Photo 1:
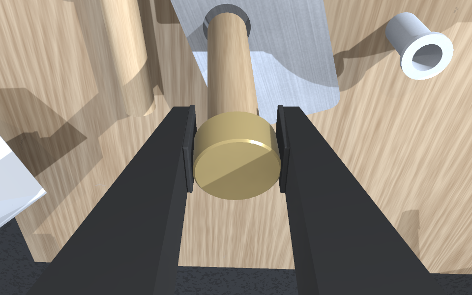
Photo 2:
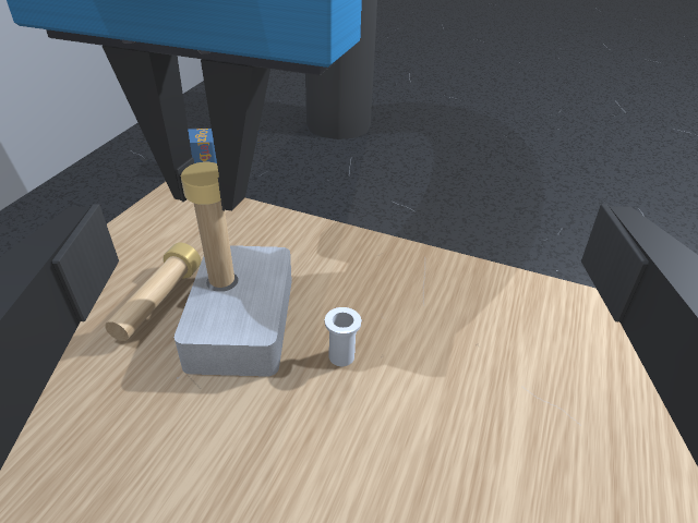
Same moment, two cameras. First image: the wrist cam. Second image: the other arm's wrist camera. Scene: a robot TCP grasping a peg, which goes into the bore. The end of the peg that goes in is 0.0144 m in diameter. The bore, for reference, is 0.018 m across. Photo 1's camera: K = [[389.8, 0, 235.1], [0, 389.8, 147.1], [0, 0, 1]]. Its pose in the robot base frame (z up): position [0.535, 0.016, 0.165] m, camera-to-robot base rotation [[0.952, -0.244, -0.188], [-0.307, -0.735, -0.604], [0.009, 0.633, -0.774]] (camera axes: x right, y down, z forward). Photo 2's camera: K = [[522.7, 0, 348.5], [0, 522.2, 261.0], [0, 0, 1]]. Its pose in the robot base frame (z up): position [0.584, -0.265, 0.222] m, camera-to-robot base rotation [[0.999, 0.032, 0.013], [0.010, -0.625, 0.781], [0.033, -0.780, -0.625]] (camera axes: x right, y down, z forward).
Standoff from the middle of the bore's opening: 0.0024 m
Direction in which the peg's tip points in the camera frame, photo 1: [-0.05, -0.69, 0.72]
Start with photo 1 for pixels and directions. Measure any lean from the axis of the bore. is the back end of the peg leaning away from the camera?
yes
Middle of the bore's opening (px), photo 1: (226, 27)
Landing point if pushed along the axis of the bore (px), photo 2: (222, 281)
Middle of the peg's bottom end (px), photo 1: (227, 31)
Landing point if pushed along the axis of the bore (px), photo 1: (227, 28)
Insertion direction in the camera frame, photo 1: [-0.01, -0.63, 0.77]
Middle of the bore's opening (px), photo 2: (222, 281)
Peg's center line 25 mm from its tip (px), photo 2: (216, 245)
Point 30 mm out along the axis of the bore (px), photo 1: (226, 65)
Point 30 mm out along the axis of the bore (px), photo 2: (215, 239)
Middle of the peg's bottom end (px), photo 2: (221, 278)
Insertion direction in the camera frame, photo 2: [-0.03, 0.78, 0.62]
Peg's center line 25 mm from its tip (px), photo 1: (229, 67)
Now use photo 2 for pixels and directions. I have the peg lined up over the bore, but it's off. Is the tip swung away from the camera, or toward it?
Away from the camera.
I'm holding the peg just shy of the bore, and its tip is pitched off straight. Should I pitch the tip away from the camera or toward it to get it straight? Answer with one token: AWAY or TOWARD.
TOWARD
